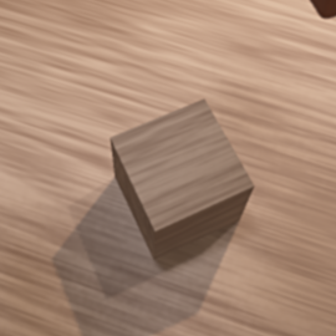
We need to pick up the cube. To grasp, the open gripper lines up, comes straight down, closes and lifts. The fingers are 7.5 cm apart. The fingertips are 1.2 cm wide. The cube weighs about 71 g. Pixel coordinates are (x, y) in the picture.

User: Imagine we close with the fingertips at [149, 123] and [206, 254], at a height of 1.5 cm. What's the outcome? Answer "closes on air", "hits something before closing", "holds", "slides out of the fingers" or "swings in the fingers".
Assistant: holds
